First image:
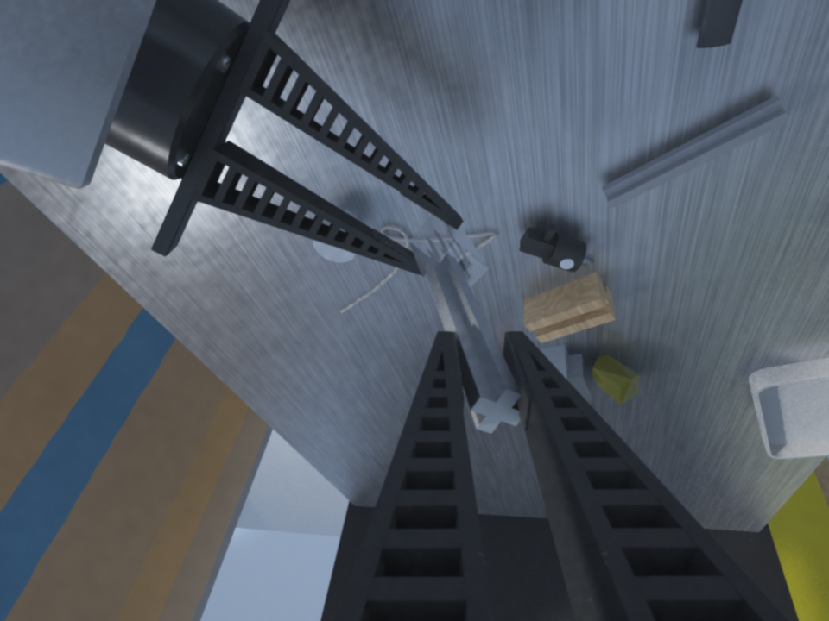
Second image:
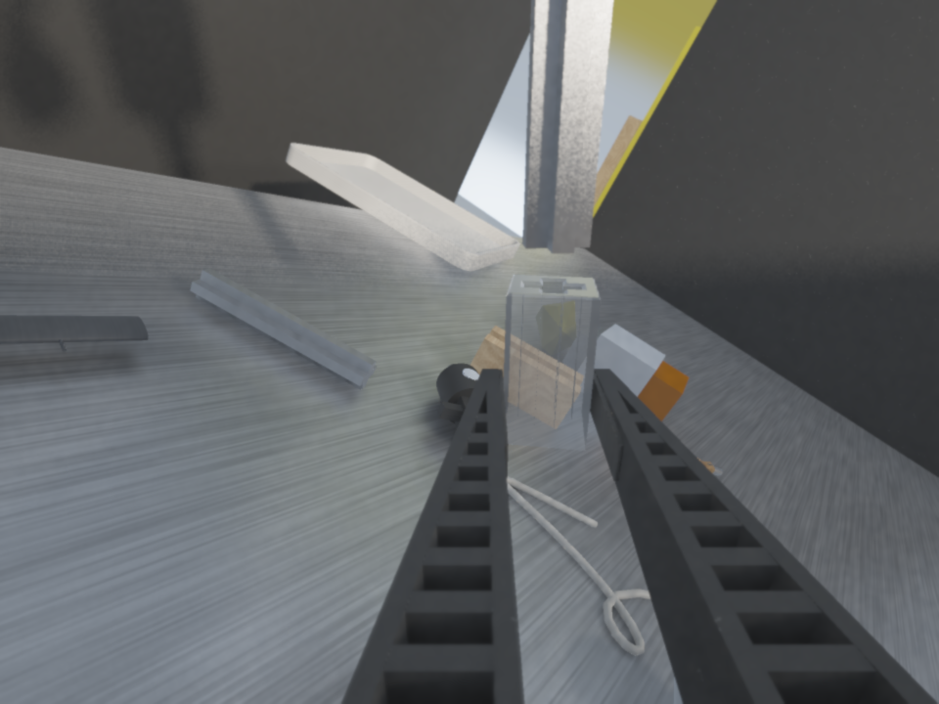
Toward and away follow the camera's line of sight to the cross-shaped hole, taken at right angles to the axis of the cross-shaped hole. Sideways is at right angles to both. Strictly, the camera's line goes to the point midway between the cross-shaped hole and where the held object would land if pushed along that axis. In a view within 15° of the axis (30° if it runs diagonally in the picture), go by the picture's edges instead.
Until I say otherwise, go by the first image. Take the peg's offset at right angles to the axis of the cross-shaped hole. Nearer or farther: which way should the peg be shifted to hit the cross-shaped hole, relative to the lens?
Farther

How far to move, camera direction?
10.4 mm away from the camera.

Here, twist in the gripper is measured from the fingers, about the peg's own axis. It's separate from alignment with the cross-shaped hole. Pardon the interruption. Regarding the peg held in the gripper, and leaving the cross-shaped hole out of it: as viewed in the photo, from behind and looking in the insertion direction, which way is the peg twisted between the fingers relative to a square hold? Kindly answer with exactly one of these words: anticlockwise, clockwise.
clockwise

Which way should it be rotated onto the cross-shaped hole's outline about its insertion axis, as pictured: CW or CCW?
CW

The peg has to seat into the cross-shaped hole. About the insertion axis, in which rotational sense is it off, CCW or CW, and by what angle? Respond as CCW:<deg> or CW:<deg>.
CCW:13

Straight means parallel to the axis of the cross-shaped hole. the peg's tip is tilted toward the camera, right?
no

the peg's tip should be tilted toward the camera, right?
yes

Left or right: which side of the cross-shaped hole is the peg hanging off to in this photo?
left

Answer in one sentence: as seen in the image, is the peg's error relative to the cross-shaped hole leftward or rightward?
Its error is leftward.

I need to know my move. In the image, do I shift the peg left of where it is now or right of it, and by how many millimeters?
Right of it, 4.1 mm

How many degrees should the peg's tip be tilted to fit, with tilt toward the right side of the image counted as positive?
-2°

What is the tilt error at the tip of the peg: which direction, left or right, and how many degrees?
Right, 2°
